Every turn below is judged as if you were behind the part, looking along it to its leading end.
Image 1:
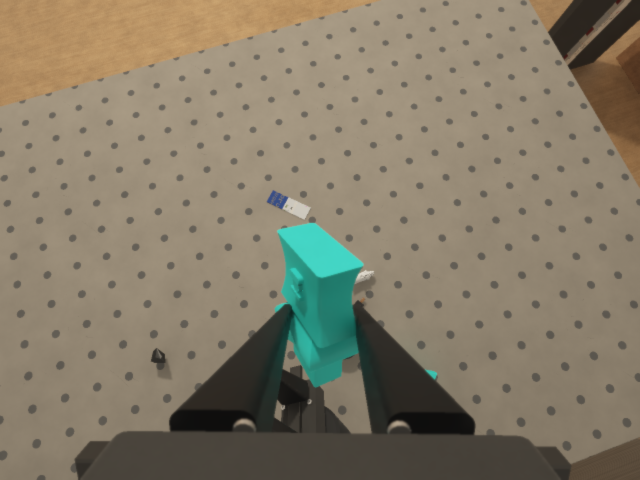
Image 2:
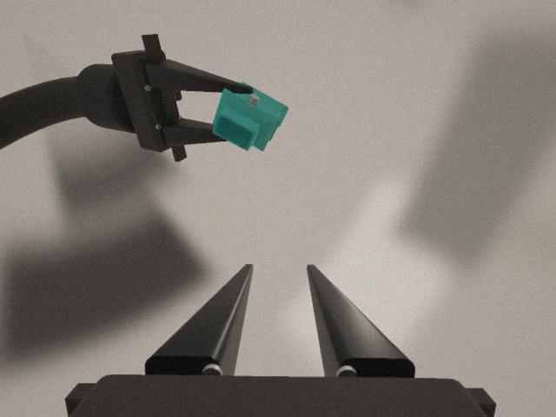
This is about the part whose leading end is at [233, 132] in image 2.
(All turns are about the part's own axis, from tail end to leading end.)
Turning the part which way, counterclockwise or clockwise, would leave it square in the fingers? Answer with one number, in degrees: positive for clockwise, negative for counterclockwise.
27.5

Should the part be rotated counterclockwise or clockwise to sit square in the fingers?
clockwise
